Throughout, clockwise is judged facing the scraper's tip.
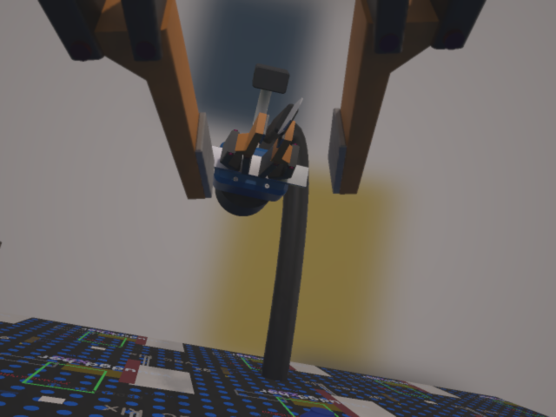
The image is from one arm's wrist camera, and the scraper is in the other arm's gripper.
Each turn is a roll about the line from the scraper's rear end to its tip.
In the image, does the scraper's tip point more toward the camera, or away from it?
Toward
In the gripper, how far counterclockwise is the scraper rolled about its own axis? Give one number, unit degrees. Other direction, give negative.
-18
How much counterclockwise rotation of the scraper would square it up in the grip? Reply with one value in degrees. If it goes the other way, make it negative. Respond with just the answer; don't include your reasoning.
+18
